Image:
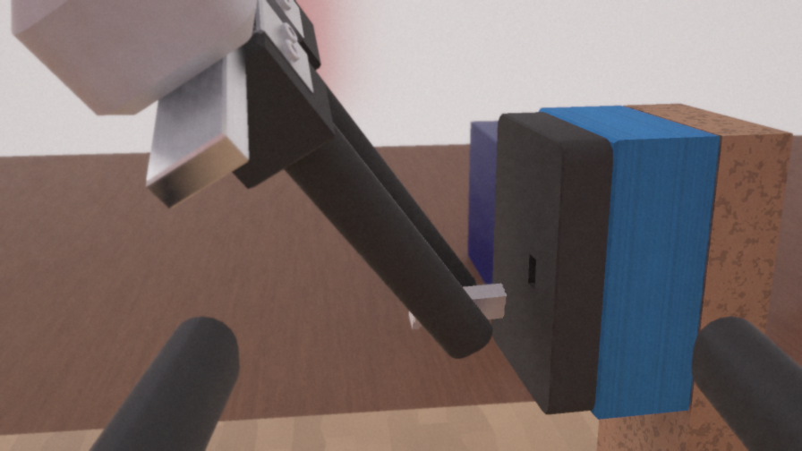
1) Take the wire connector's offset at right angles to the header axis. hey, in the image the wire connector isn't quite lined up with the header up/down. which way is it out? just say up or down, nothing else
down
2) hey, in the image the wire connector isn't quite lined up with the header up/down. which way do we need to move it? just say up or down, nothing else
up
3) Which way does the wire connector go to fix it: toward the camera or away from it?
Toward the camera, 3.0 mm.
